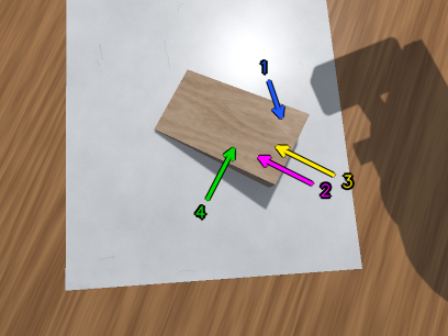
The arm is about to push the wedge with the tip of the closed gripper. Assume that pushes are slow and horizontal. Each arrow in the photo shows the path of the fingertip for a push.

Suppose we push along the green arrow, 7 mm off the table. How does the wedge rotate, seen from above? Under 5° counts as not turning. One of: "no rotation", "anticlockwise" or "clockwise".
no rotation
